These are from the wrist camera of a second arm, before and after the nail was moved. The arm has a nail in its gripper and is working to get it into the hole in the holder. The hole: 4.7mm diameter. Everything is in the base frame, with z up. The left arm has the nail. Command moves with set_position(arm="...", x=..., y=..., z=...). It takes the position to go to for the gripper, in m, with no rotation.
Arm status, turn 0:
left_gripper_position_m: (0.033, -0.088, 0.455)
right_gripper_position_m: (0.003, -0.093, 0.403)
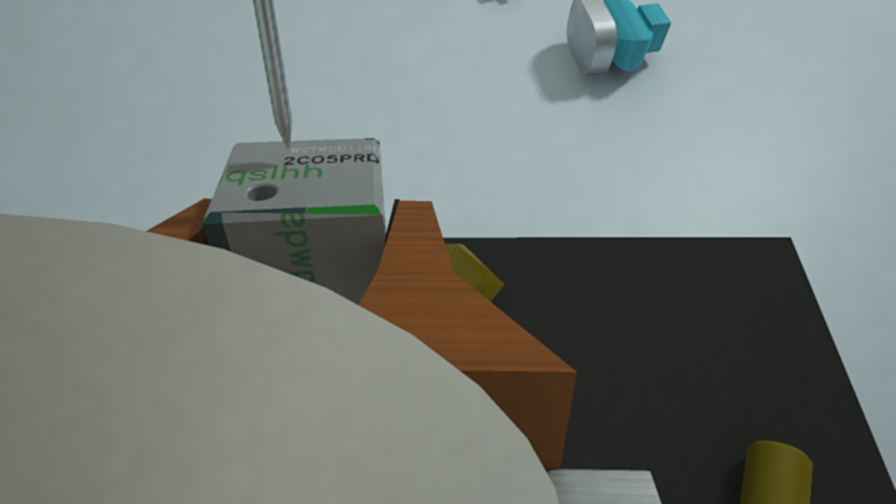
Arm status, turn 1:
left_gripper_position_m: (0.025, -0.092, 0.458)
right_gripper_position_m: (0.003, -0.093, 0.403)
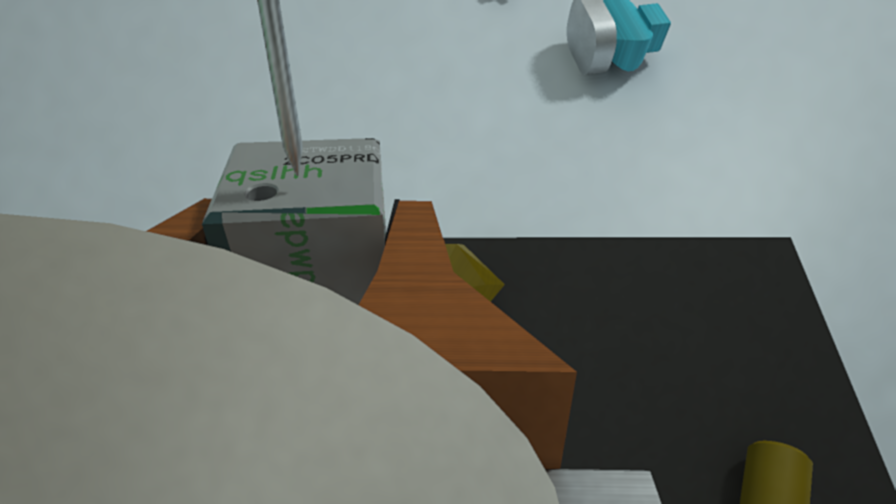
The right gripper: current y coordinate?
-0.093 m
